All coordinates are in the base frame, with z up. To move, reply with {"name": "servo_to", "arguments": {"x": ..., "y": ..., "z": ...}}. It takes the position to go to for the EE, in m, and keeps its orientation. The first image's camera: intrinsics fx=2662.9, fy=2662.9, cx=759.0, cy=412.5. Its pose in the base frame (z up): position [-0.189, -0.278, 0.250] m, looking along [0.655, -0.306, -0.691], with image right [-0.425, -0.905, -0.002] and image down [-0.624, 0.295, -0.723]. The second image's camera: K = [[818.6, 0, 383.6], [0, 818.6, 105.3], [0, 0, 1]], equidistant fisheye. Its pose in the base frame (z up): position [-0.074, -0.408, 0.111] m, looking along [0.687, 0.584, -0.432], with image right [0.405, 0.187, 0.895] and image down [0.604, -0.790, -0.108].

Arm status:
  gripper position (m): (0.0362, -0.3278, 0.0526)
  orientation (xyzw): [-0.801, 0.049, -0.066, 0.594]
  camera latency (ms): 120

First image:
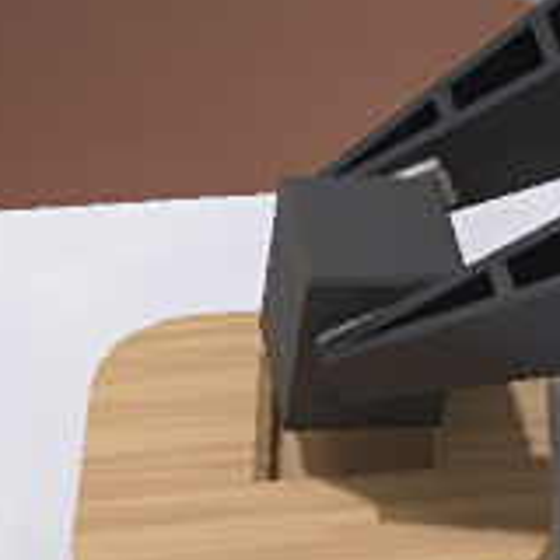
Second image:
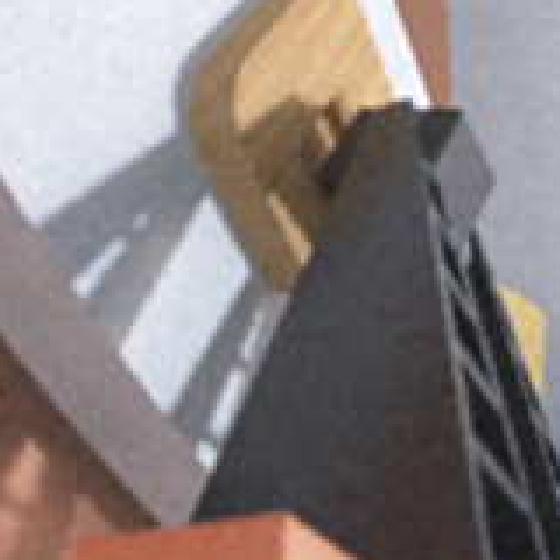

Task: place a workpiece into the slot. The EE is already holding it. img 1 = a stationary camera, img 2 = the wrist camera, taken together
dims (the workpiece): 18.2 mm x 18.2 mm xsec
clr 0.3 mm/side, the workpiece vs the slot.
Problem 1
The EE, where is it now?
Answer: (0.0362, -0.3278, 0.0526)
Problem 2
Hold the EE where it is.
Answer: {"name": "servo_to", "arguments": {"x": 0.0362, "y": -0.3278, "z": 0.0526}}
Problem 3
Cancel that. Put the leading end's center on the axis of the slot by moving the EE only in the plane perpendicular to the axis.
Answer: {"name": "servo_to", "arguments": {"x": 0.0338, "y": -0.3270, "z": 0.0526}}
